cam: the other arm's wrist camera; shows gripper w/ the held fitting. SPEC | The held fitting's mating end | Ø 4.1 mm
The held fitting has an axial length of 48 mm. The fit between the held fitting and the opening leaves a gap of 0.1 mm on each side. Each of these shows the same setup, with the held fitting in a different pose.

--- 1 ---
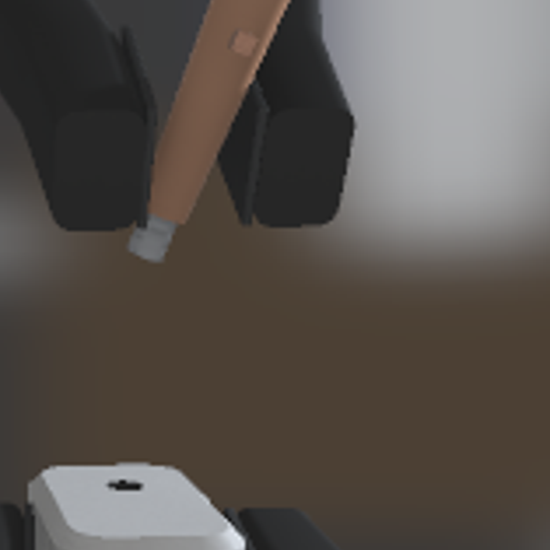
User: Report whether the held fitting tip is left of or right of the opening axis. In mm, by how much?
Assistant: 1 mm right
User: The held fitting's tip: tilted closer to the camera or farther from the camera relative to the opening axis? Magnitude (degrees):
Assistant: 7° farther
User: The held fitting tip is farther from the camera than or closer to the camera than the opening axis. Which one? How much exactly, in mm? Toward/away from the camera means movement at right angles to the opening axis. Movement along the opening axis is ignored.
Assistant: 3 mm closer

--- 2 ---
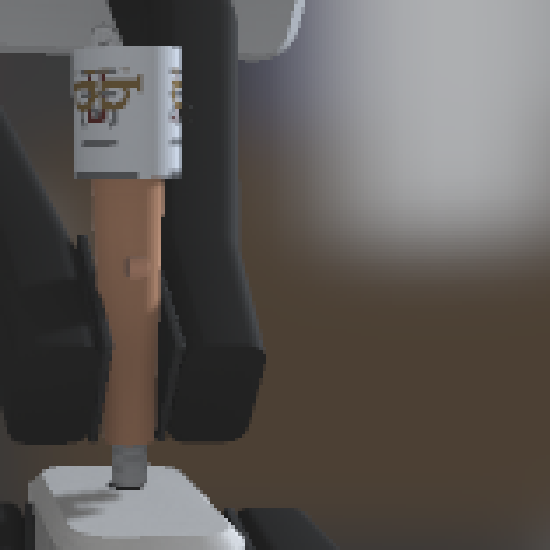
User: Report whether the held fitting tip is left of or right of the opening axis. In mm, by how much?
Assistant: 1 mm right
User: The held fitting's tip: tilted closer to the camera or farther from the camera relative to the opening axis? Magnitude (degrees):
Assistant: 1° closer
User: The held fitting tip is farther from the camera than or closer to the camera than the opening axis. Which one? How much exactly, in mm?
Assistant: 3 mm closer

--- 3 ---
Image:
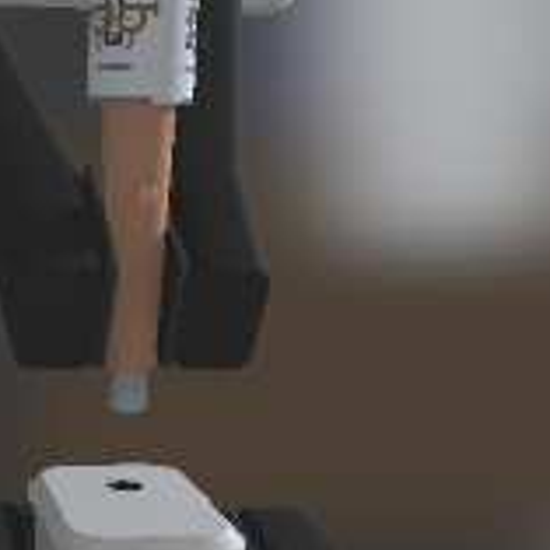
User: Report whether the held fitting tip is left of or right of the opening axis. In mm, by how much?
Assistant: 0 mm
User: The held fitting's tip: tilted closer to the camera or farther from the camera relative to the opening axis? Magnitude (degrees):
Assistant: 0°
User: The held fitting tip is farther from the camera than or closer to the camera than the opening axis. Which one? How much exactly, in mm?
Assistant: 0 mm

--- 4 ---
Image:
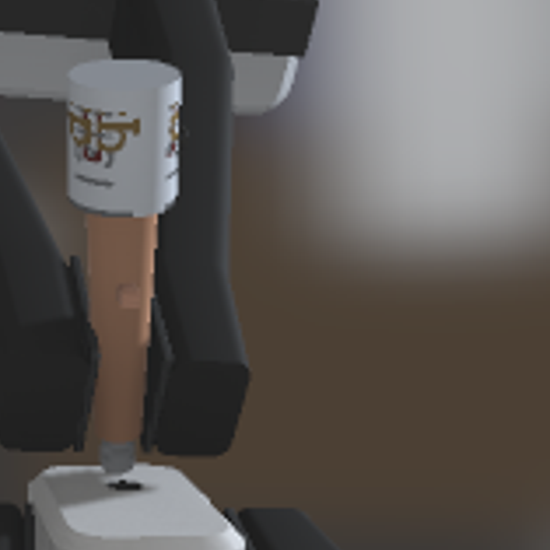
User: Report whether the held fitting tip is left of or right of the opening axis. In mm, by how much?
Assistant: 1 mm left
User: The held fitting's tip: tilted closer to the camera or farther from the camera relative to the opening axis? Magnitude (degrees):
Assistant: 18° farther
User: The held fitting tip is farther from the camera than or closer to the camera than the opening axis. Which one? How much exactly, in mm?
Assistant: 6 mm farther

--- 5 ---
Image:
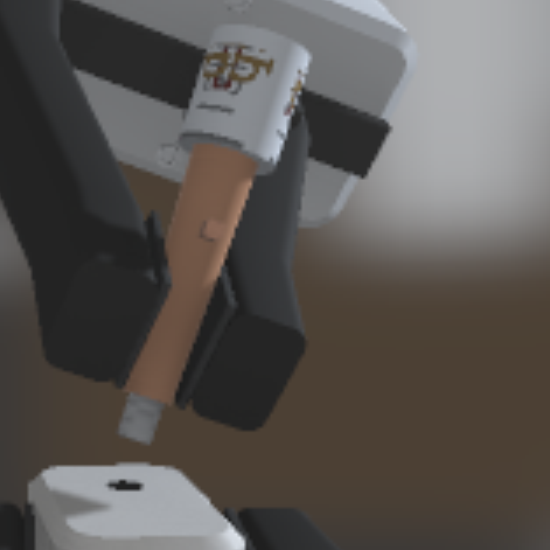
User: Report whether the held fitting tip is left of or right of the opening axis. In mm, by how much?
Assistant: 1 mm right
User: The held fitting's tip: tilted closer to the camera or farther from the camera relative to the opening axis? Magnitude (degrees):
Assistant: 14° closer
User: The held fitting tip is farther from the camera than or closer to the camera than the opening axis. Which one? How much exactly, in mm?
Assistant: 1 mm closer

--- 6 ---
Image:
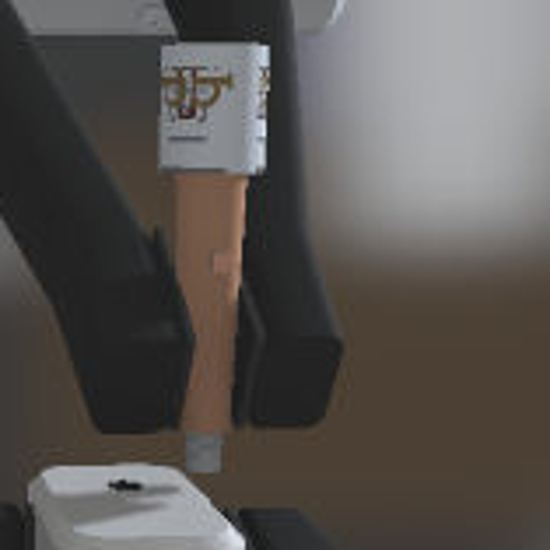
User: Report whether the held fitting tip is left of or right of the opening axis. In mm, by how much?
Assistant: 9 mm right
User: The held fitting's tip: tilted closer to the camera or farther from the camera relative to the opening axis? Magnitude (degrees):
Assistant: 1° farther
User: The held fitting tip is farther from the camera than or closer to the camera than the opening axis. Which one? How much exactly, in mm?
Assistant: 2 mm farther
